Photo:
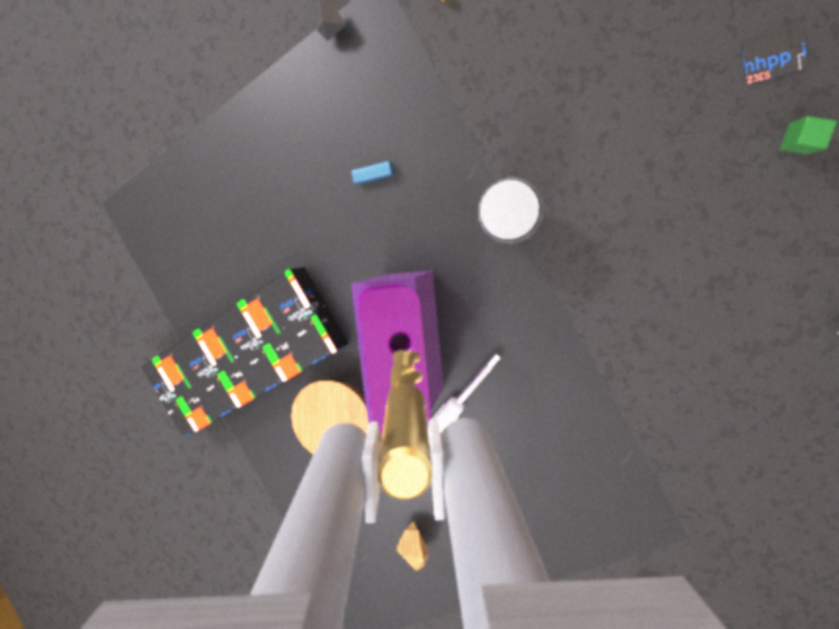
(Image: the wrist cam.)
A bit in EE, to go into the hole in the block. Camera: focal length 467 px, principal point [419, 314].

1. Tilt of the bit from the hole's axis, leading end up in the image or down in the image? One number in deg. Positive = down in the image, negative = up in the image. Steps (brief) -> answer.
Leading end at [407, 356]
50 mm back along its center line: [406, 390]
If it were straight, that would be at [425, 387]
The difference has a component of 1.9 px down in the image
At about 2.72 px/mm, that's 1.9 / 2.72 = 0.7 mm
Its rear end leans asin(0.7 / 50) = 1° that way, so its leading end points up in the image
=> -1

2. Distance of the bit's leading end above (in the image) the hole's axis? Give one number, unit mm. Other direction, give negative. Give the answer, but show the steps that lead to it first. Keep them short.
Leading end at [407, 356], hole at [401, 343]
Gap along the axis ≈ 64.4 mm
Pushed straight in, it lands at [392, 332]
Its miss has a component of 11.2 px up in the image
Scale that way ≈ 1.64 px/mm
Offset = 11.2 / 1.64 = 6.8 mm
=> 6.8

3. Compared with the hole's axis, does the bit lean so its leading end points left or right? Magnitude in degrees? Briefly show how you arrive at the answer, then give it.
Leading end at [407, 356]
50 mm back along its center line: [406, 390]
If it were straight, that would be at [425, 387]
The difference has a component of 19.1 px left
At about 2.77 px/mm, that's 19.1 / 2.77 = 6.9 mm
Its rear end leans asin(6.9 / 50) = 8° that way, so its leading end points right
=> Right, 8°

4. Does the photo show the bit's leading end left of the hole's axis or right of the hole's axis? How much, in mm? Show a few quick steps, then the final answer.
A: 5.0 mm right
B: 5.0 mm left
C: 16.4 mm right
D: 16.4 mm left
Leading end at [407, 356], hole at [401, 343]
Gap along the axis ≈ 64.4 mm
Pushed straight in, it lands at [392, 332]
Its miss has a component of 8.3 px left
Scale that way ≈ 1.66 px/mm
Offset = 8.3 / 1.66 = 5.0 mm
=> B

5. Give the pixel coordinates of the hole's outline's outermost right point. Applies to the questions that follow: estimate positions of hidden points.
[411, 343]

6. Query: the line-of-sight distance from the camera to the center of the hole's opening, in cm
28.1 cm

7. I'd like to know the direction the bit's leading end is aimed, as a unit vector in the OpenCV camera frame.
[-0.02, -0.15, 0.99]

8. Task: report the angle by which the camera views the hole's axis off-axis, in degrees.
13°

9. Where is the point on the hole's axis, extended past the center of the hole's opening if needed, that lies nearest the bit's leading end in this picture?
[417, 370]

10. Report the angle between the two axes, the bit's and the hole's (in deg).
8°
